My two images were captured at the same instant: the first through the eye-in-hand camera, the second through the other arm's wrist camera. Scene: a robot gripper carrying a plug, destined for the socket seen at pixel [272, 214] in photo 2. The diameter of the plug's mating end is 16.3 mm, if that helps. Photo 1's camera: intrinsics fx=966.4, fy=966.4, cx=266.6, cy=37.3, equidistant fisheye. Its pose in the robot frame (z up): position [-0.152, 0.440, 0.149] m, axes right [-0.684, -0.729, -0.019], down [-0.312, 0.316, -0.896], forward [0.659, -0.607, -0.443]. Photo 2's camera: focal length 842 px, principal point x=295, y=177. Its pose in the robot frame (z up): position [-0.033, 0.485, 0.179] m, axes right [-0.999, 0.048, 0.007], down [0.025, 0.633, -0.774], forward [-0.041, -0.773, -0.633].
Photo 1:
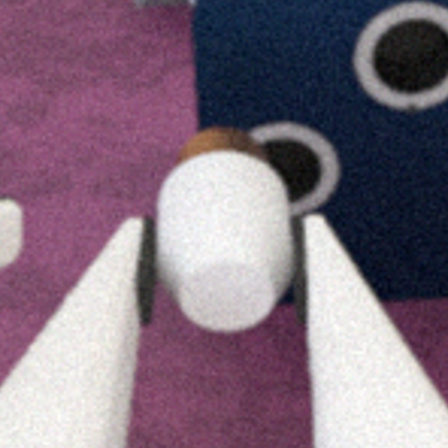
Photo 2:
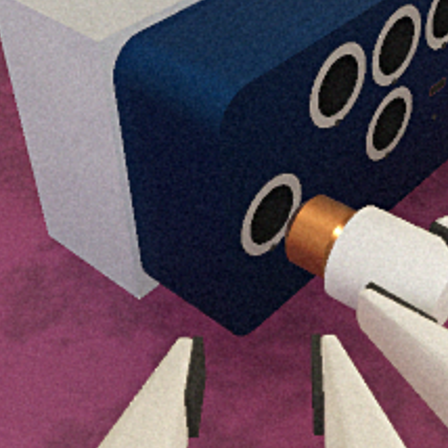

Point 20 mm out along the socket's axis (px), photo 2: x=335, y=251
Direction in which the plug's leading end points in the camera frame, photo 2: [-0.80, -0.38, 0.46]
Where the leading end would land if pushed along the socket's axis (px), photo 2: x=239, y=190

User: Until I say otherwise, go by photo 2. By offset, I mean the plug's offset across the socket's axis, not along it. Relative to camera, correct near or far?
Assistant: Far

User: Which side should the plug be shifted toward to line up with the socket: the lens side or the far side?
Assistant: the far side
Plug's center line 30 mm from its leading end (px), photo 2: x=418, y=284
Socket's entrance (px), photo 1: x=282, y=171
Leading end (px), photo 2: x=300, y=224

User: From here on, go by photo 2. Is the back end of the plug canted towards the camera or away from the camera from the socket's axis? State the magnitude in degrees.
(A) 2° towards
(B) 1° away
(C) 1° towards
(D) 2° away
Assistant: D
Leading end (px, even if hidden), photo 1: x=221, y=160
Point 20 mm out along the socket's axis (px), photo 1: x=284, y=232
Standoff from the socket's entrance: 18 mm

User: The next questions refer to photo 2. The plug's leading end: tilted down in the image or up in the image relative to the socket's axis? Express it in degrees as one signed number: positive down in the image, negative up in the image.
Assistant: 2

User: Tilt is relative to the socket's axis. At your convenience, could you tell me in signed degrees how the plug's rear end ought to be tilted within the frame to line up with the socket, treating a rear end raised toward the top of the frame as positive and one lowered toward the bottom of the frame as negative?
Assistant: -2°
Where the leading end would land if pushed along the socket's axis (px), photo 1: x=224, y=108
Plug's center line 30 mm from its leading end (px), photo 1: x=225, y=267

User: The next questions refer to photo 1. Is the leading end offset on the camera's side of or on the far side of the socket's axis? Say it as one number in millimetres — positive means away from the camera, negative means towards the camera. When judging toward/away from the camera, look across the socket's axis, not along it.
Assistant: -15

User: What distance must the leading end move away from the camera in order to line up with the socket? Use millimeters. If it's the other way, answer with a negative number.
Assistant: 15
